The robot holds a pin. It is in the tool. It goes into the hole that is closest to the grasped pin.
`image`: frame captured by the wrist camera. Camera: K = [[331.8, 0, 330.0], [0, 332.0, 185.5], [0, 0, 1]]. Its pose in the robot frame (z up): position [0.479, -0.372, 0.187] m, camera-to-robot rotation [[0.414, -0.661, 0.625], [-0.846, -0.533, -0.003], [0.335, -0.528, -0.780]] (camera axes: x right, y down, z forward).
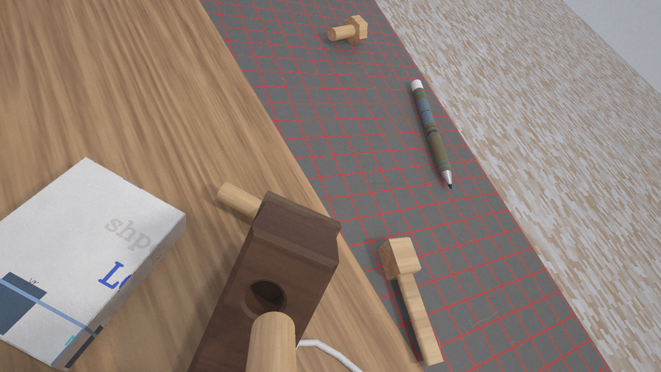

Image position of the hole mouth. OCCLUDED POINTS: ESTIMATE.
(263, 300)
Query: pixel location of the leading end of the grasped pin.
(273, 329)
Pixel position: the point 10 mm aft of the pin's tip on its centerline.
(271, 358)
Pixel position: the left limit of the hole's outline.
(244, 296)
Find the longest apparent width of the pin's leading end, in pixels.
44
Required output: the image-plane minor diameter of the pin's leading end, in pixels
35
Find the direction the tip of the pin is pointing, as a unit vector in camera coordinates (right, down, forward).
[-0.13, -0.29, 0.95]
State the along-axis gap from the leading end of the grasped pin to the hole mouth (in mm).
14.0
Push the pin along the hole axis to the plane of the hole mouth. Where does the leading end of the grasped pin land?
(279, 302)
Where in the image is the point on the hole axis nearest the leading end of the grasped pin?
(254, 328)
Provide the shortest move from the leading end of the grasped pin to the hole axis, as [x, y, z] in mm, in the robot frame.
[-1.9, 4.6, -1.2]
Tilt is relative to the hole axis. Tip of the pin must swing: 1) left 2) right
2
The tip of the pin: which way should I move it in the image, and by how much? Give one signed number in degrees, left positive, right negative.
-7°
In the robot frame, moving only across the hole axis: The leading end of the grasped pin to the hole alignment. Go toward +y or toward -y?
+y
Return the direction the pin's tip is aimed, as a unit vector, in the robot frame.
[0.73, 0.26, -0.63]
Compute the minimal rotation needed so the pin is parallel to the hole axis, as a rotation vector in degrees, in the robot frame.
[-5, 1, -6]
